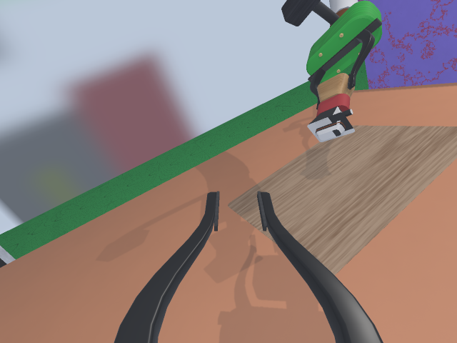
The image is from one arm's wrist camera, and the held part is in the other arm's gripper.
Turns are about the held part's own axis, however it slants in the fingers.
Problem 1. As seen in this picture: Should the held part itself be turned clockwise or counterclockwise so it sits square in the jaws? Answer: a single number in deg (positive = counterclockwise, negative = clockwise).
+13

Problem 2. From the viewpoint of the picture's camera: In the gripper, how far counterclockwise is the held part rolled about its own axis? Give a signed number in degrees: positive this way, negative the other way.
-13

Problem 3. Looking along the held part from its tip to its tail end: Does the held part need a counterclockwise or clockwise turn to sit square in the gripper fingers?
counterclockwise
